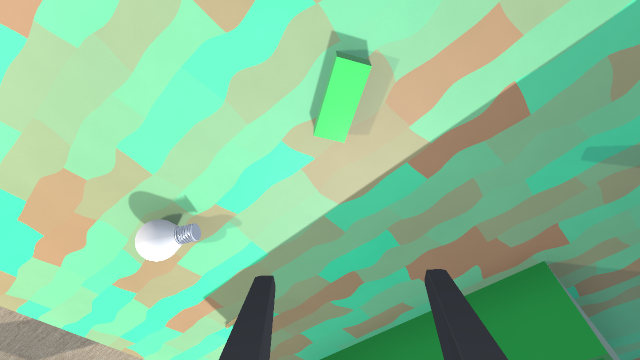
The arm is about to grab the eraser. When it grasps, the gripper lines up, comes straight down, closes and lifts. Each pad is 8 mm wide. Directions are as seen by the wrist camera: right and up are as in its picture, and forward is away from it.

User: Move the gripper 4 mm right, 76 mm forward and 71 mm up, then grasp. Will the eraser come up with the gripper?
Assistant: Yes

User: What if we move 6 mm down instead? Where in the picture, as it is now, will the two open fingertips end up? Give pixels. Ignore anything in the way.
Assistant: (274, 295) and (425, 289)

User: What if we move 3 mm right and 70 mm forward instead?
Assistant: (295, 245) and (394, 241)

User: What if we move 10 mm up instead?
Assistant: (274, 256) and (425, 250)

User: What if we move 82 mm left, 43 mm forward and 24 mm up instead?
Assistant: (132, 210) and (245, 206)

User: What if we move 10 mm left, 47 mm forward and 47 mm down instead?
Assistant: (267, 339) and (378, 335)

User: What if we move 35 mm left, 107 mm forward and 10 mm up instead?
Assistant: (247, 221) and (330, 218)

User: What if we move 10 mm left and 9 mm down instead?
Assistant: (250, 301) and (401, 295)

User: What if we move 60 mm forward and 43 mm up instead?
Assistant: (288, 175) and (392, 171)
